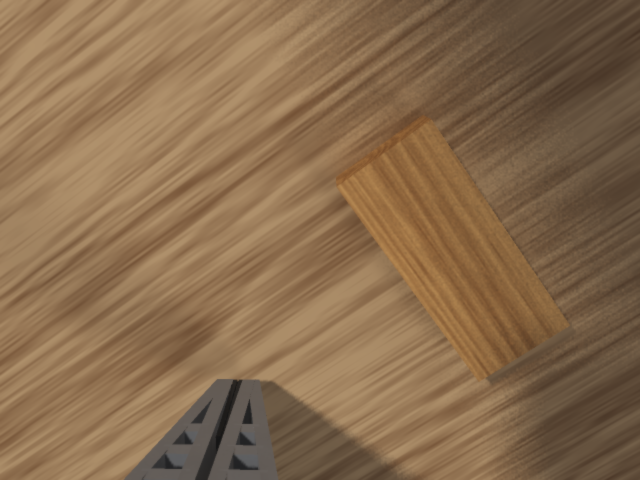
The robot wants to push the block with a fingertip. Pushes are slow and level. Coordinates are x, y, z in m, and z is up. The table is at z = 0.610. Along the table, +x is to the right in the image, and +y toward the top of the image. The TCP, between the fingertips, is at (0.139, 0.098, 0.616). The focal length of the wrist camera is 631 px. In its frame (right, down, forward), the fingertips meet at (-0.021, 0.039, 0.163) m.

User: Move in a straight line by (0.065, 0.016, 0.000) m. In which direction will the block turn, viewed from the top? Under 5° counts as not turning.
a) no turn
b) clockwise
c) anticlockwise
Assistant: c

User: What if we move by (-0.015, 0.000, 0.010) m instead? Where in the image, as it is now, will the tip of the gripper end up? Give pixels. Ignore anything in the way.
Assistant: (172, 410)

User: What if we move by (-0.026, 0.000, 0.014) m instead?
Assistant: (120, 418)

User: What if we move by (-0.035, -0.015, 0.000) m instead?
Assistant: (107, 440)

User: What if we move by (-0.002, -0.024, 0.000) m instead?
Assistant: (234, 469)

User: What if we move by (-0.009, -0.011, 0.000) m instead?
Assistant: (204, 427)
